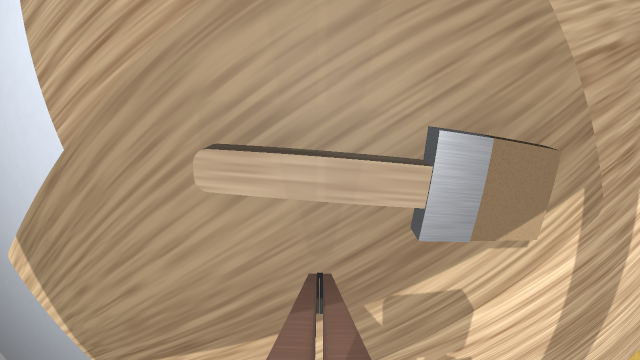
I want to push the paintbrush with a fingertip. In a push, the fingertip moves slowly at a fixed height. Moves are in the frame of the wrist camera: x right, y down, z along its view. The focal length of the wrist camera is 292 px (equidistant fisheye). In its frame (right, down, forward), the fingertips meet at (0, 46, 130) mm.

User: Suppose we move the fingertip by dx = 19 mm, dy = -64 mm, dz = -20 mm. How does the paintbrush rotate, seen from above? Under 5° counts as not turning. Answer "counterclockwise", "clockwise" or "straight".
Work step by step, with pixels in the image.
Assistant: The push goes from (319, 279) to (369, 132).
In the image, it goes mostly up.
The center of mass is at (432, 184).
The push's line passes left of the center of mass.
Pushing up, left of the center of mass, turns it clockwise.
Answer: clockwise

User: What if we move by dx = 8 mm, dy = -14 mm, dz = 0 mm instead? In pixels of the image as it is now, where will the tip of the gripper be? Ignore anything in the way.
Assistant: (337, 250)
